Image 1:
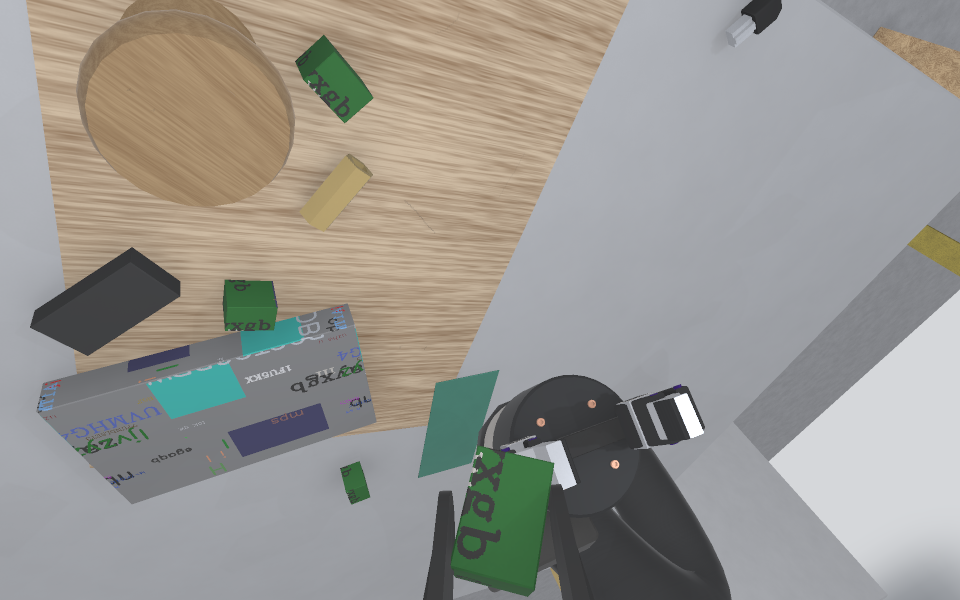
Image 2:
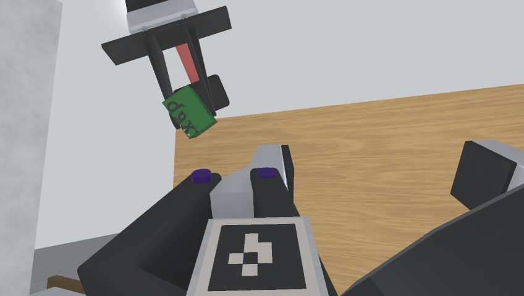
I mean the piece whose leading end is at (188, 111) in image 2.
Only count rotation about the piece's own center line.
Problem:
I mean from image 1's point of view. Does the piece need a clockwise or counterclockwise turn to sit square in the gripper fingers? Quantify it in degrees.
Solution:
counterclockwise, 16°
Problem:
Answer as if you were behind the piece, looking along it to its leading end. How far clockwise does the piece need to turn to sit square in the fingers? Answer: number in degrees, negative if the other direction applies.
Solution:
-16
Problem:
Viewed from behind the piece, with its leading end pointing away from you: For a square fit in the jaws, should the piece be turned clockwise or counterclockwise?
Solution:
counterclockwise
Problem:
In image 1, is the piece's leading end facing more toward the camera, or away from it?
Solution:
away
